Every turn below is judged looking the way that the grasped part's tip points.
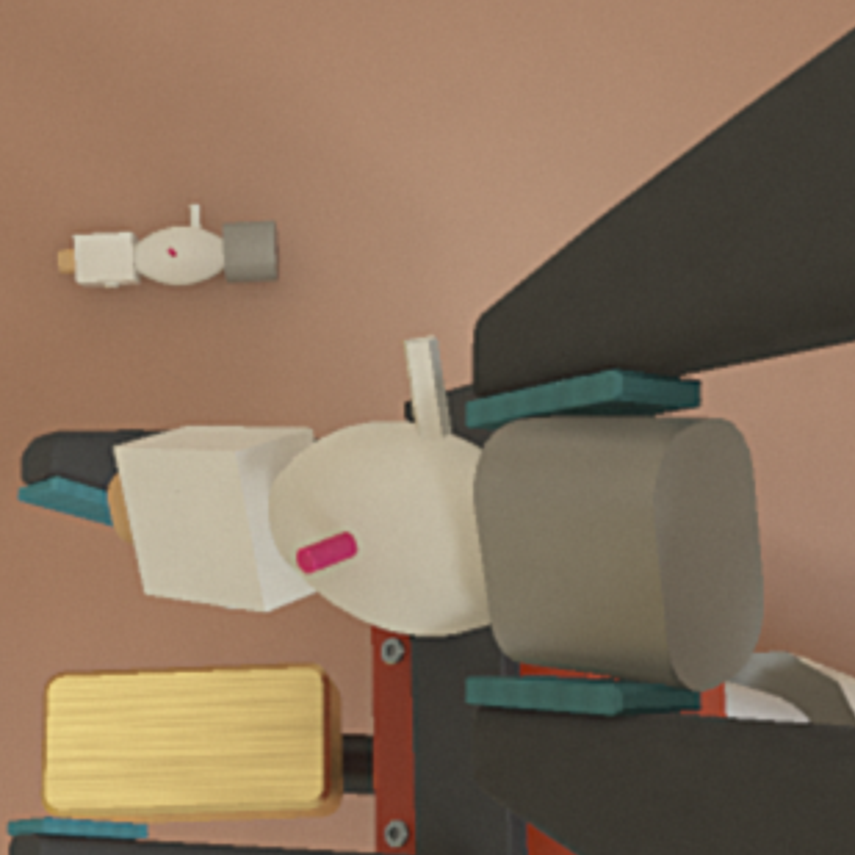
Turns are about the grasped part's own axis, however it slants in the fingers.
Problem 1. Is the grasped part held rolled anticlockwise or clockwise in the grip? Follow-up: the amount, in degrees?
Anticlockwise, 18°
